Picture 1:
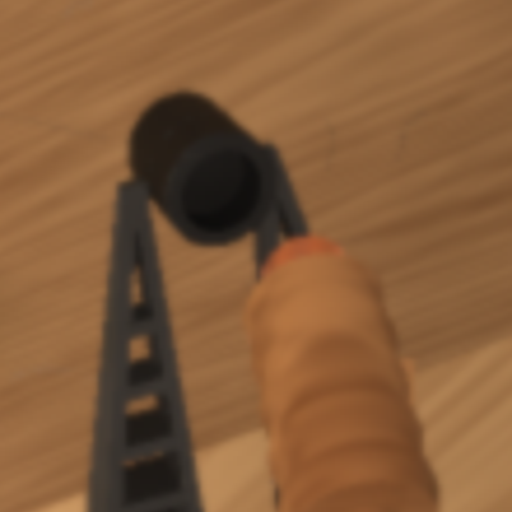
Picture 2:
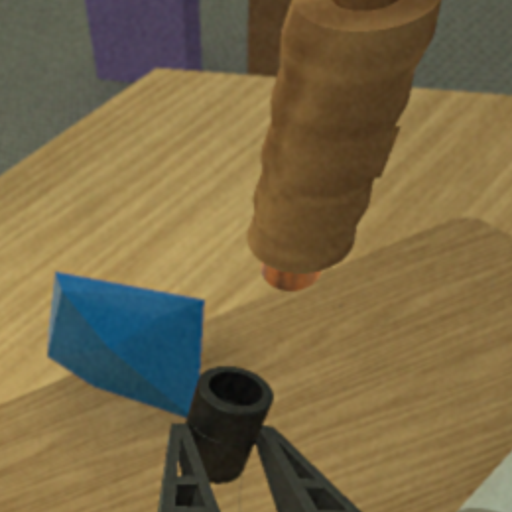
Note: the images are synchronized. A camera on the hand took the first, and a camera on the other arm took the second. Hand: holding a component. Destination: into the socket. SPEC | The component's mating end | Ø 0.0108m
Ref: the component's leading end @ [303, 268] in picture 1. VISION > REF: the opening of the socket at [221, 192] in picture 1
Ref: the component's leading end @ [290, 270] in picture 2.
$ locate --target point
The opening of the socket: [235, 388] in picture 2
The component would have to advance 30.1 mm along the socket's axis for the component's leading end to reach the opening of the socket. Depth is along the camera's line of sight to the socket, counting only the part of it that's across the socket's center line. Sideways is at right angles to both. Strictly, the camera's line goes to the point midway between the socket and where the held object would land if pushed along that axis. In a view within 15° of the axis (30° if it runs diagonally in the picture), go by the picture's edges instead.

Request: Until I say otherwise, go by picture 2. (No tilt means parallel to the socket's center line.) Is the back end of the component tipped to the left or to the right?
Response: left
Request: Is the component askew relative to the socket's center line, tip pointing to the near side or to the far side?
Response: far side
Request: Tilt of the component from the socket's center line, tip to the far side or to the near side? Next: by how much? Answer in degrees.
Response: 19° to the far side
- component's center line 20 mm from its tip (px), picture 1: [327, 371]
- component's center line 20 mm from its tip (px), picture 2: [315, 179]
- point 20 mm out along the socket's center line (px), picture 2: [262, 312]
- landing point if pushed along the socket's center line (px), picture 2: [244, 391]
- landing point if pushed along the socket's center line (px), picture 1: [234, 196]
